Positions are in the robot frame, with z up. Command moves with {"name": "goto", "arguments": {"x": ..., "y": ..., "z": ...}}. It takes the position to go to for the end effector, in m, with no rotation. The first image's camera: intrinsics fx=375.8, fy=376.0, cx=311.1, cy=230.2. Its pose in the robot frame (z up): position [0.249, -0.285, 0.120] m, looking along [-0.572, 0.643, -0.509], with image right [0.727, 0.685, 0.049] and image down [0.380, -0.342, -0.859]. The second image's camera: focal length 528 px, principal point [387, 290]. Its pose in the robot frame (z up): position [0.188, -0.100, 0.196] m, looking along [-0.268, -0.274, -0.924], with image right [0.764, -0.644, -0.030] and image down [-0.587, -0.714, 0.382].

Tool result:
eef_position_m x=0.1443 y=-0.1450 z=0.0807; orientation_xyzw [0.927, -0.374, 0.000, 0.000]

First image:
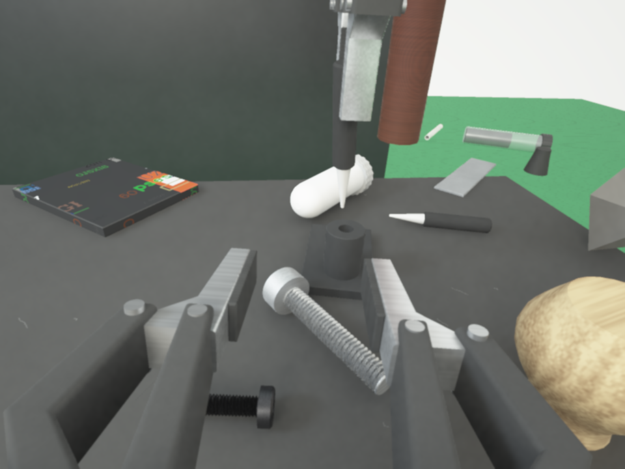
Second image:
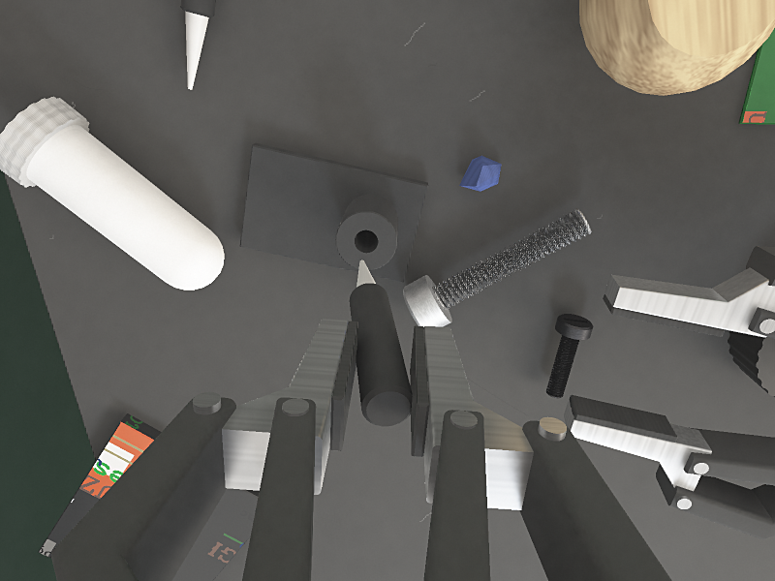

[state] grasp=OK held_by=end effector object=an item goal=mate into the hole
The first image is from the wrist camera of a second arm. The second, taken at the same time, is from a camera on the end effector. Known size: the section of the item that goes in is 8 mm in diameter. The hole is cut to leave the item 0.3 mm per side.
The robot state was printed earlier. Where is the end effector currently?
x=0.1443 y=-0.1450 z=0.0807

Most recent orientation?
[0.927, -0.374, 0.000, 0.000]

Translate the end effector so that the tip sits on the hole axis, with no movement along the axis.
{"name": "goto", "arguments": {"x": 0.1468, "y": -0.1430, "z": 0.0807}}

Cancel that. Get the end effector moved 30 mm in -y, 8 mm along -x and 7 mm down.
{"name": "goto", "arguments": {"x": 0.1363, "y": -0.1750, "z": 0.0737}}
